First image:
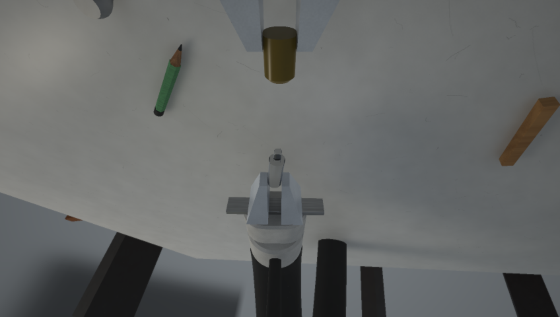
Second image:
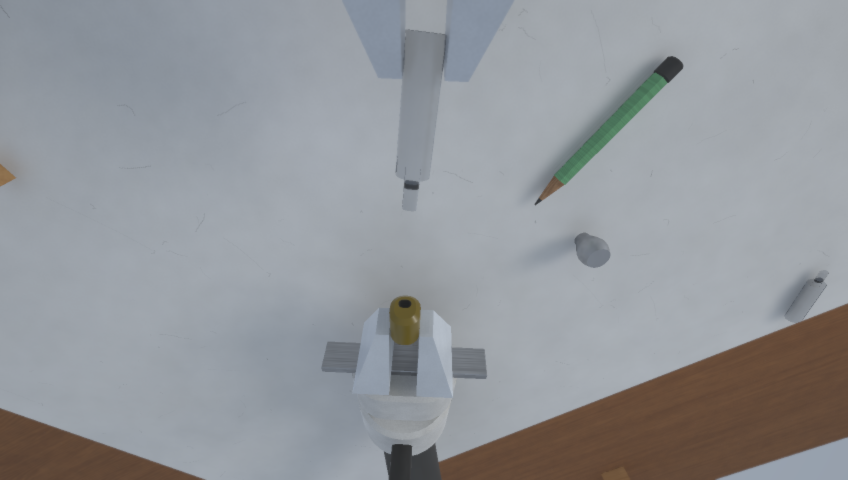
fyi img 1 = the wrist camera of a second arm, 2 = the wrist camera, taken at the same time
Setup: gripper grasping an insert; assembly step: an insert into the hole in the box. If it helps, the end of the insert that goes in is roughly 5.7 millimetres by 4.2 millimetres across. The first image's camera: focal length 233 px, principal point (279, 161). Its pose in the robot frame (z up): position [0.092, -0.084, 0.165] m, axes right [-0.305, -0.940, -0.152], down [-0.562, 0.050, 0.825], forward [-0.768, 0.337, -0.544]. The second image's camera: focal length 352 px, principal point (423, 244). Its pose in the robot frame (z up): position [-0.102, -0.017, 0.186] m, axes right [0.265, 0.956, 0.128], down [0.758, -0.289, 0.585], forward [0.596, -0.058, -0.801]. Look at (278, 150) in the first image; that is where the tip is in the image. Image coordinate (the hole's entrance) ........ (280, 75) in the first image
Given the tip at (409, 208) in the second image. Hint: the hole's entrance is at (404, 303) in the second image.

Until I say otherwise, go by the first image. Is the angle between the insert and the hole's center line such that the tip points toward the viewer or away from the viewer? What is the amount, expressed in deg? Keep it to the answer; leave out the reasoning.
Toward, 16°
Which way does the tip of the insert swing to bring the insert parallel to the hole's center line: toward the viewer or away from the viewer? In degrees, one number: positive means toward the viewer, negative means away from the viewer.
-16
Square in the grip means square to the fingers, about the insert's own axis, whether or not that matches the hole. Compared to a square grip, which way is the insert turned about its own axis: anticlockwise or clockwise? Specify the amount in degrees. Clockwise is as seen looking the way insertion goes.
Clockwise, 4°
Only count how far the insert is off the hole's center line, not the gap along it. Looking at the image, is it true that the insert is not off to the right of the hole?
Yes
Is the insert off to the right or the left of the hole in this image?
The left
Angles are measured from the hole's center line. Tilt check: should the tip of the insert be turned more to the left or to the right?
left
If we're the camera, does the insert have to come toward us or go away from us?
toward us
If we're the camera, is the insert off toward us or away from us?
away from us
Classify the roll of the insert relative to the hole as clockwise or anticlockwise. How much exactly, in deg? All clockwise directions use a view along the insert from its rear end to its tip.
Clockwise, 3°
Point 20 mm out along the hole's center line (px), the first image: (280, 108)
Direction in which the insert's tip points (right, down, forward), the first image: [0.06, -0.47, -0.88]
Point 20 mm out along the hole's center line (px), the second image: (404, 278)
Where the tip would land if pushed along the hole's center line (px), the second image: (408, 296)
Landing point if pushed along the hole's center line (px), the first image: (277, 72)
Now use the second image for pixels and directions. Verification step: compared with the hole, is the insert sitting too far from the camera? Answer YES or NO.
YES
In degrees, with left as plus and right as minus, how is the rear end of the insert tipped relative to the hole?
-5°
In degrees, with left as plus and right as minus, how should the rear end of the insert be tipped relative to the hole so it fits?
+5°
